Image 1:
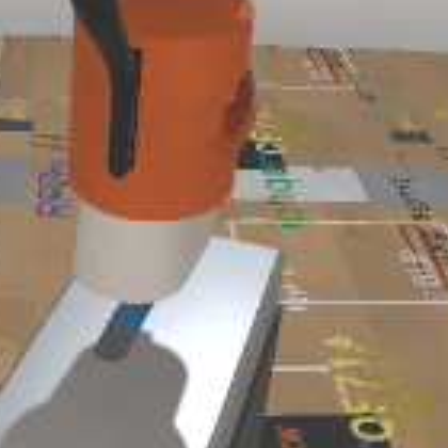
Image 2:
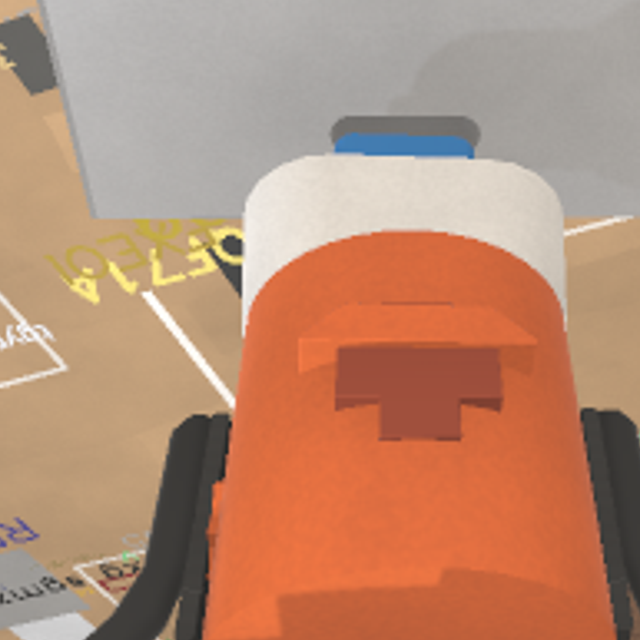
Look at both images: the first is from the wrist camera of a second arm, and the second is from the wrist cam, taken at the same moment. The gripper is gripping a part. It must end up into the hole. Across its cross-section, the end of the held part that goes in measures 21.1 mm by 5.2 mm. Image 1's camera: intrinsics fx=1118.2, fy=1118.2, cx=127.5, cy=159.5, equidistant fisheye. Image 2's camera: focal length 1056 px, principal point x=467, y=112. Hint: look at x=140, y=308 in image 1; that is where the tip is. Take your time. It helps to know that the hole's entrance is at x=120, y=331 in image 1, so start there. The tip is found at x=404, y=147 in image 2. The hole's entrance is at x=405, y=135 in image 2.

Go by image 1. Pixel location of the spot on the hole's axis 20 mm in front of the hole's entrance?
x=126, y=263
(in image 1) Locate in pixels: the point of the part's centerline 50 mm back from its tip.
x=155, y=119
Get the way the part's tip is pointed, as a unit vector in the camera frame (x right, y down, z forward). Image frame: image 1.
[-0.06, 0.87, 0.48]
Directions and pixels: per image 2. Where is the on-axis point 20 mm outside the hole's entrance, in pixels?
x=405, y=222
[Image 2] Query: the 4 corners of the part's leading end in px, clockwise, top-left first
x=338, y=132, x=470, y=137, x=467, y=162, x=338, y=158
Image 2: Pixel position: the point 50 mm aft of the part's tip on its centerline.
x=408, y=427
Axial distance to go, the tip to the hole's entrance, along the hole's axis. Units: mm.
8.2 mm
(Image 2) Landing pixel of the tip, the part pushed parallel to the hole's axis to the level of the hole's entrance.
x=404, y=114
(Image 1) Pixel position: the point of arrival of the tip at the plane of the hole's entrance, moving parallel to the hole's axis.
x=138, y=335
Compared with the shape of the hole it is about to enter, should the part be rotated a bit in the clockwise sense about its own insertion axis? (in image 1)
No
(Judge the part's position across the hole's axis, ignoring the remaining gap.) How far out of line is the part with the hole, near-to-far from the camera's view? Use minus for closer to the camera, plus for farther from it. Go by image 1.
-0.9 mm
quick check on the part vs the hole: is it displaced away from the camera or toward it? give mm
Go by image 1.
toward the camera, 0.9 mm
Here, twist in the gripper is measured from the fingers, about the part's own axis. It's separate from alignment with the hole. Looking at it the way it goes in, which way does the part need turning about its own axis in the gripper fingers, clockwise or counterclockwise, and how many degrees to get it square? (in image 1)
3° counterclockwise
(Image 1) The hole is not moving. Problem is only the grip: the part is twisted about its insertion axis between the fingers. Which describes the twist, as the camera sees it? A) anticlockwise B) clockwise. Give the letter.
B
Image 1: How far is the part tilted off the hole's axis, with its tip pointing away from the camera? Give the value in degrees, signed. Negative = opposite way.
1
